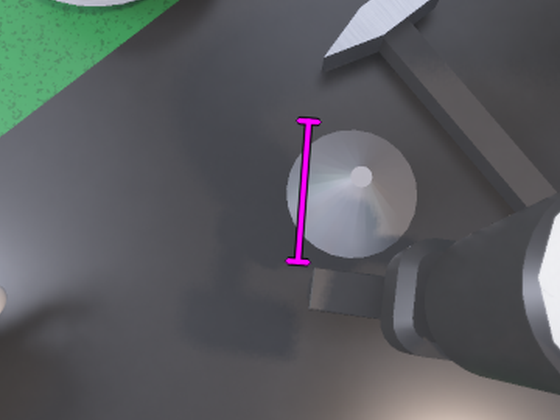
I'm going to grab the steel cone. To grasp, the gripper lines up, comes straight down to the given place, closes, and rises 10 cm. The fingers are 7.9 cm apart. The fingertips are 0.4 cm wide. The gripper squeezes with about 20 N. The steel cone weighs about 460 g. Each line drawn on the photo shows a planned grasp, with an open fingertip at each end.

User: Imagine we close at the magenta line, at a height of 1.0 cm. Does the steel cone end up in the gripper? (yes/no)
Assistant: no
